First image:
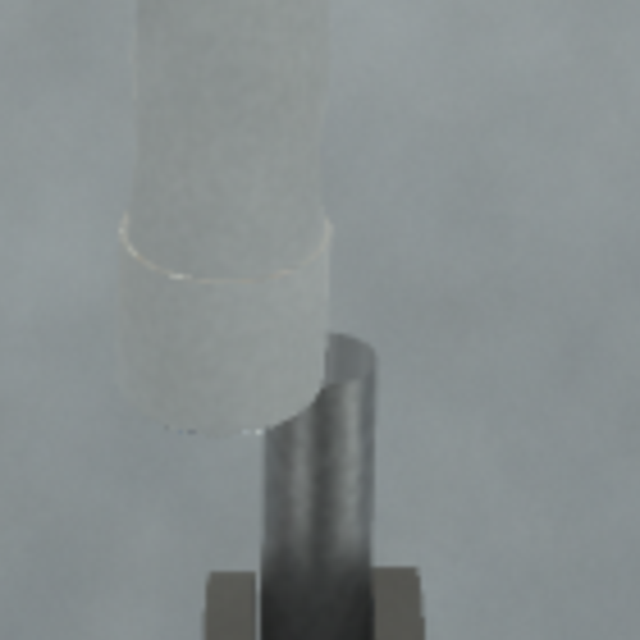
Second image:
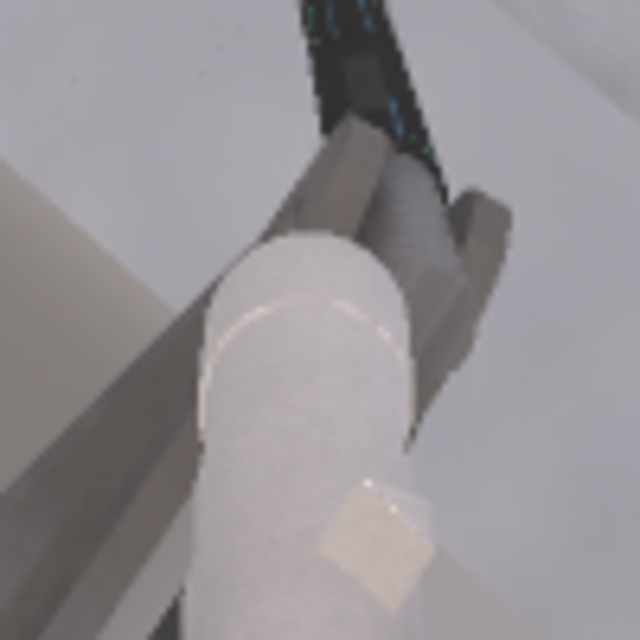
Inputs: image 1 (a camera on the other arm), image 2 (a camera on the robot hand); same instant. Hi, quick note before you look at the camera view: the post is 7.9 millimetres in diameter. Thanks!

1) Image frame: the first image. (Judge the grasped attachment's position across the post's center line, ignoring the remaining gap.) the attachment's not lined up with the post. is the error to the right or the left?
to the left

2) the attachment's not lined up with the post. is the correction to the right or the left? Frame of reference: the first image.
to the right

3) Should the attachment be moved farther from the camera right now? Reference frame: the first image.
Yes

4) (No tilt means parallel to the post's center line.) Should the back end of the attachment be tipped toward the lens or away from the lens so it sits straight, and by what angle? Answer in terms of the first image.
Away from the lens, 6°

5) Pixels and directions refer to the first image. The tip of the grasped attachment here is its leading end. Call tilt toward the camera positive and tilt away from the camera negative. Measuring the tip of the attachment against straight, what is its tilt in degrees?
-6°
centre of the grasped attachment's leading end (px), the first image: [220, 373]
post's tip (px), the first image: [321, 357]
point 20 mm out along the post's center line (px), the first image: [327, 78]
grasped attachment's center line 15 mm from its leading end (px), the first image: [228, 167]
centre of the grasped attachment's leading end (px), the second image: [307, 332]
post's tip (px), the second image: [421, 324]
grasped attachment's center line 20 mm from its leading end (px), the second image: [304, 474]
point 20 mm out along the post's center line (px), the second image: [448, 428]
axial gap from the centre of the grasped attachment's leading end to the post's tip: 0.9 mm
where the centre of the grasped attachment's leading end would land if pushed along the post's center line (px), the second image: [306, 328]
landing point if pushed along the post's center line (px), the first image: [220, 386]
